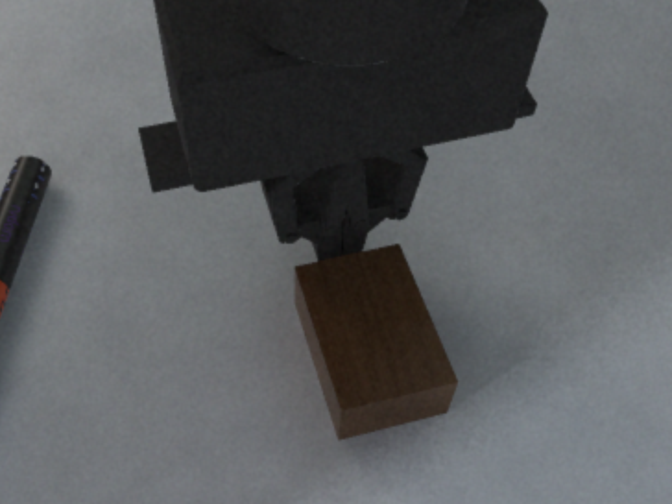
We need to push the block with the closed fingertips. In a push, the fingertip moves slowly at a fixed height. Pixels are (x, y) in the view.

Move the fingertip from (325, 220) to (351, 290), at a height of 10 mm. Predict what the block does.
It slides along with almost no turn.
